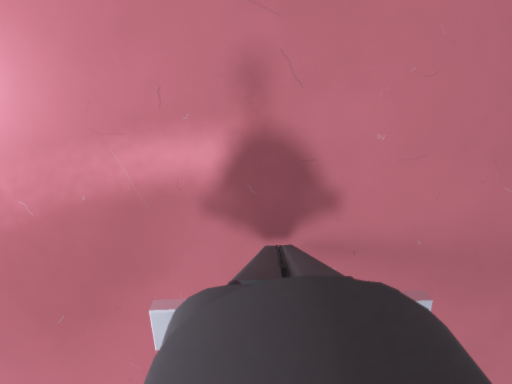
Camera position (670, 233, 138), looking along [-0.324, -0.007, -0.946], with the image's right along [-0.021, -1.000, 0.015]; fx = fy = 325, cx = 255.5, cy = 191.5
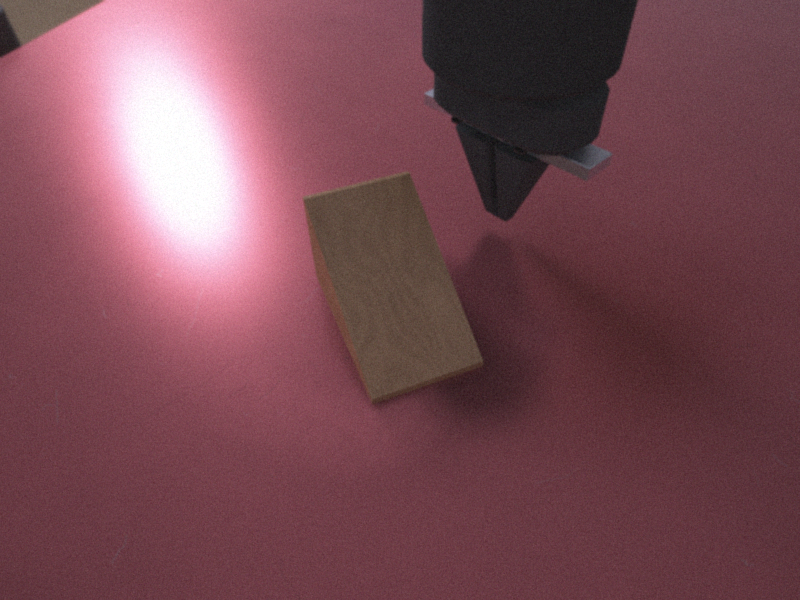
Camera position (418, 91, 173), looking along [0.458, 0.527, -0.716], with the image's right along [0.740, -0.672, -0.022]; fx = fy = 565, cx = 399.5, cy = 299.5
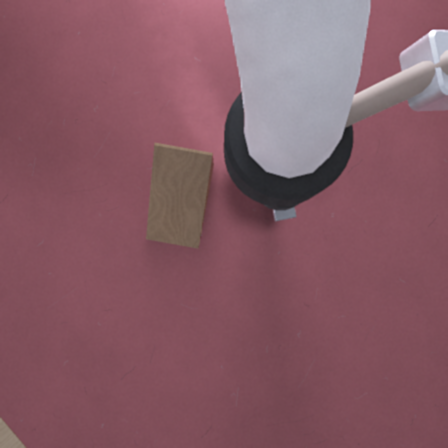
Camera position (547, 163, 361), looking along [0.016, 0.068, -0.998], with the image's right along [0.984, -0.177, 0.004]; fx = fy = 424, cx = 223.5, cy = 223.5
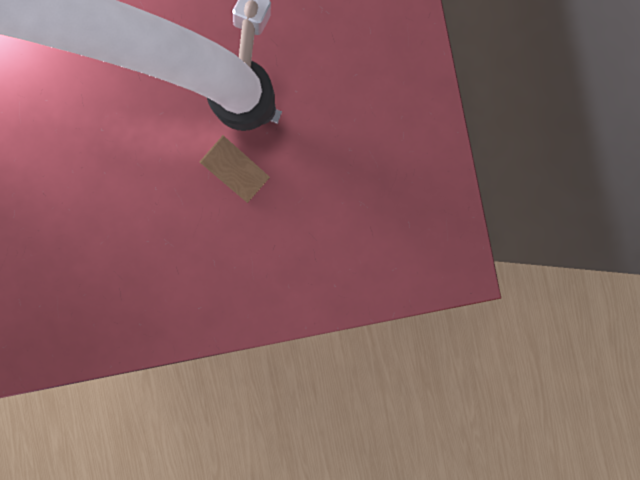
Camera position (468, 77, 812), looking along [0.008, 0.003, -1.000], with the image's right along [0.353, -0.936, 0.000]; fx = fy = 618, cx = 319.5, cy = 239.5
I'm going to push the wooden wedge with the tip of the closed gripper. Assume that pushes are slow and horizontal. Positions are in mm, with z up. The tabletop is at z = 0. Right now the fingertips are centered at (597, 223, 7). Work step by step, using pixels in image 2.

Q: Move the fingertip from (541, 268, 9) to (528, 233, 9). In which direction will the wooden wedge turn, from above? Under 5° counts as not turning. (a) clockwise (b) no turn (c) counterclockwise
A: Center of mass: (382, 275)
Path: (347, 219) to (374, 268)
The line of the push goes through the center of mass.
That leaves almost no lever to turn it.
Answer: b
